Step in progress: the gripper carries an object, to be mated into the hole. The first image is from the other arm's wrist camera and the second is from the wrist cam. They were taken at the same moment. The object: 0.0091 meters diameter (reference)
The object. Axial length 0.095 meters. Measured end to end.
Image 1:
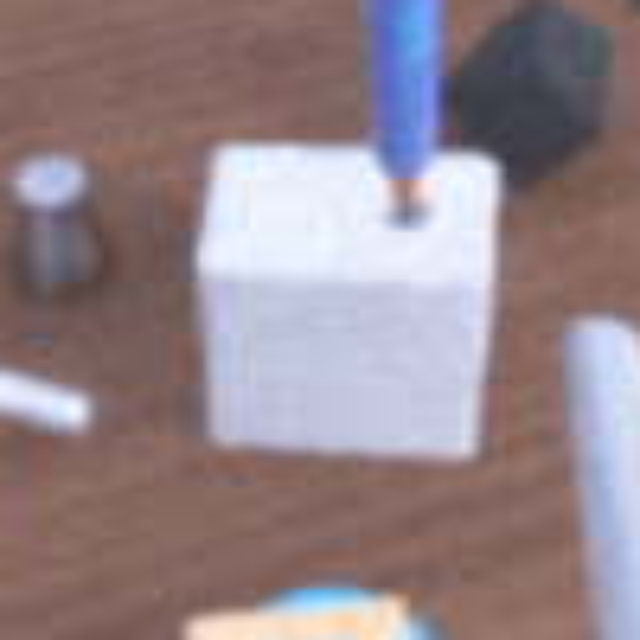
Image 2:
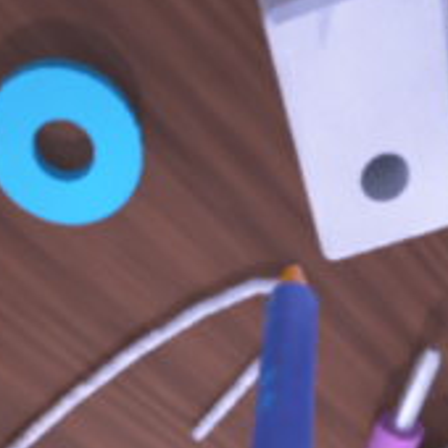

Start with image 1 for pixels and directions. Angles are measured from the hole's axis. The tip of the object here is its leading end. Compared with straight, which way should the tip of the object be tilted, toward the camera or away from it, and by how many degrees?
Toward the camera, 7.9°

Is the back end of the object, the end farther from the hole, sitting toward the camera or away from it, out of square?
Toward the camera

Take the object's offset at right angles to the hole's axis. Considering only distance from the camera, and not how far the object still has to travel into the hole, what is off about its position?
It is too close to the camera

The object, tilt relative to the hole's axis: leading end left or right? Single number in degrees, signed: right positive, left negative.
3.0

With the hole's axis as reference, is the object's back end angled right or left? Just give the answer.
Left

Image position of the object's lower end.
(405, 216)

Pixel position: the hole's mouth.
(405, 210)

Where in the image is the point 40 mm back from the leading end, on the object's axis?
(400, 32)

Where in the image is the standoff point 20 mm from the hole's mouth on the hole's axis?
(410, 120)

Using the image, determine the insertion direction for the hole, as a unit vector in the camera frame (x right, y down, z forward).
[0.03, 0.65, 0.76]

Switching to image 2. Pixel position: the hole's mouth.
(385, 177)

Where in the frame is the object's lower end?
(294, 261)

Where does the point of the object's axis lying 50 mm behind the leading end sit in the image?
(282, 435)

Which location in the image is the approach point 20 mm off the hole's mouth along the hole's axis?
(404, 230)

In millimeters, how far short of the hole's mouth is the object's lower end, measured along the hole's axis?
18.5 mm

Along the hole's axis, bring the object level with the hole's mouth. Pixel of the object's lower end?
(284, 211)

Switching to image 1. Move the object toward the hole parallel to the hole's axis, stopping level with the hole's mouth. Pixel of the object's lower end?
(401, 298)

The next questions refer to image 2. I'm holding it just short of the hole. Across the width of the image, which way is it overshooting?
To the left.
